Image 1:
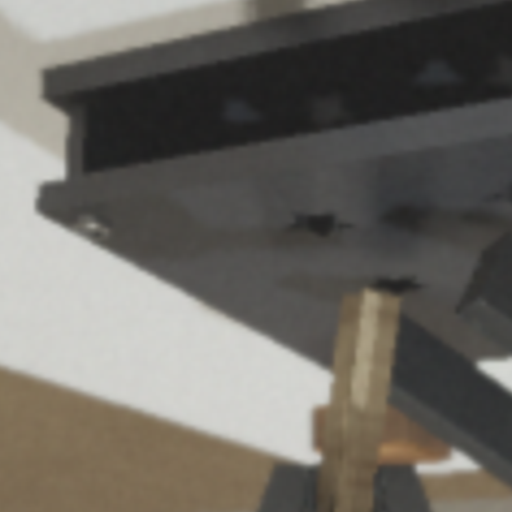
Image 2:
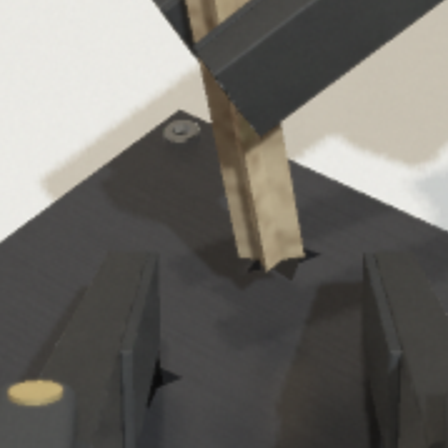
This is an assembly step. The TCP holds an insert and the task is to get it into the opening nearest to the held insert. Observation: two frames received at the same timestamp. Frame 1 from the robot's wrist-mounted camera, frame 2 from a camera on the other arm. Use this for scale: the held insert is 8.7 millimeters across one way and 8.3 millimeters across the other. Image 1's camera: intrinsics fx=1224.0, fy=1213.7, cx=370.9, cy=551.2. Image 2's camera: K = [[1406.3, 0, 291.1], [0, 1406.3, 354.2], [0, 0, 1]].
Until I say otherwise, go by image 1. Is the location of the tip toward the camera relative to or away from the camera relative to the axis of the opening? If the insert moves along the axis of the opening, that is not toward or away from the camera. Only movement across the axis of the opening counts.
away
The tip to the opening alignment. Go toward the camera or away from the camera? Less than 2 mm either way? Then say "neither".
toward
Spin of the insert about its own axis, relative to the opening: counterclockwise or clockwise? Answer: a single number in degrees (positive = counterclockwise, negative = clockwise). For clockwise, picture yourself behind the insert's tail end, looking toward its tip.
-24
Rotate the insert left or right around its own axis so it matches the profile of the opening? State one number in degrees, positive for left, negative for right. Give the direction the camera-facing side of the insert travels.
24
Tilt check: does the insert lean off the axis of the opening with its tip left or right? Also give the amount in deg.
right, 7°
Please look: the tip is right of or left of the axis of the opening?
right
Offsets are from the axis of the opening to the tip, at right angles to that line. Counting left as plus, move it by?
8.1 mm
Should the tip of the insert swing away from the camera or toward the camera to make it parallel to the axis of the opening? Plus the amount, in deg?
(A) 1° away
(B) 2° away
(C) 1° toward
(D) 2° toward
B
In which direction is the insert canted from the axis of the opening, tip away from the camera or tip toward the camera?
toward
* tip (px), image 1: [374, 298]
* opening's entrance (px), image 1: [318, 223]
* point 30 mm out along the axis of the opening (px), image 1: [314, 432]
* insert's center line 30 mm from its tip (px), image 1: [346, 502]
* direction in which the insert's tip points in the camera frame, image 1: [0.13, -0.99, 0.06]
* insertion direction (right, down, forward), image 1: [0.01, -0.99, 0.10]
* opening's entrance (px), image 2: [281, 254]
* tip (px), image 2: [273, 250]
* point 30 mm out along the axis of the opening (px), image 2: [267, 76]
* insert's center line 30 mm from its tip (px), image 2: [235, 46]
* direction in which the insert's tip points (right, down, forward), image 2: [0.14, 0.75, 0.65]
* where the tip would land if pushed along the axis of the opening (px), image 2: [277, 300]
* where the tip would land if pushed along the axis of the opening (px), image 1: [375, 236]
